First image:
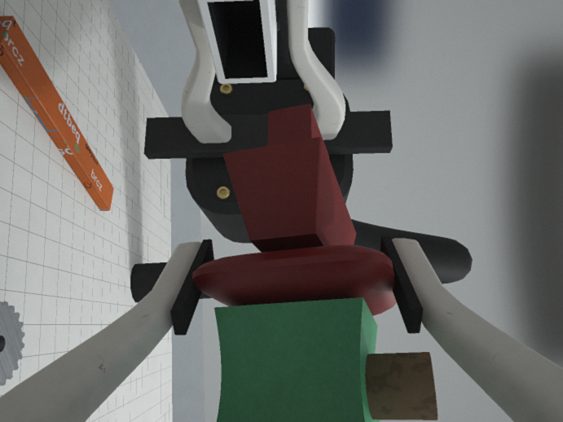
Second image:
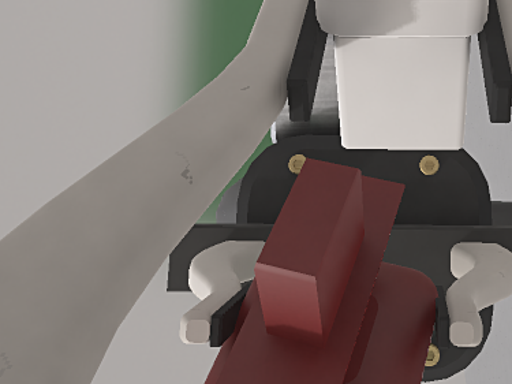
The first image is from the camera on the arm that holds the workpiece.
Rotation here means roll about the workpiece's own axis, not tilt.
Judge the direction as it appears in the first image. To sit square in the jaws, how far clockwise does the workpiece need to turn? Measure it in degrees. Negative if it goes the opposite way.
+14
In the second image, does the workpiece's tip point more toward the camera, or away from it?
toward
